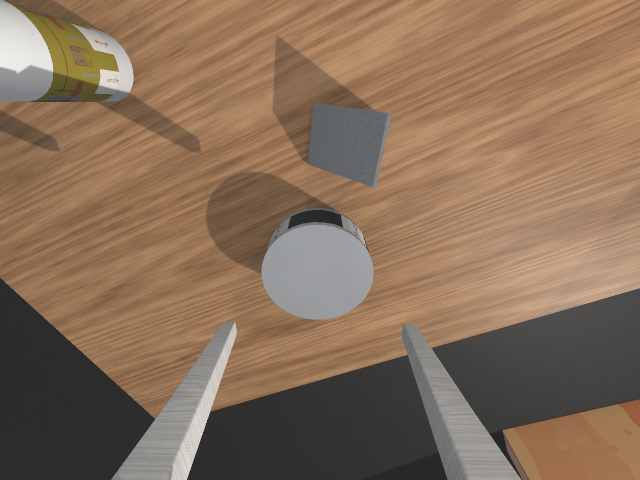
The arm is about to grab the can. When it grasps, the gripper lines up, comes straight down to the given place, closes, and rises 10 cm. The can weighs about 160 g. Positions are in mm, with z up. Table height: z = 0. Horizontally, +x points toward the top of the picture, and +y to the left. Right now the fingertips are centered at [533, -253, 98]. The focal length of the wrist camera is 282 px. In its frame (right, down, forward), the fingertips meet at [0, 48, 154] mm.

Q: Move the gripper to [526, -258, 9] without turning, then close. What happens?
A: A finger hits the can on the way in.

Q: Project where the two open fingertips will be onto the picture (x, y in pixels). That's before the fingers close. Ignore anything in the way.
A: [272, 258] and [380, 259]

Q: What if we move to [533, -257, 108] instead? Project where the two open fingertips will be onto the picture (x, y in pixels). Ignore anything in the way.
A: [238, 340] and [415, 342]

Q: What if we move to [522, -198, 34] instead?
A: [188, 279] and [307, 280]
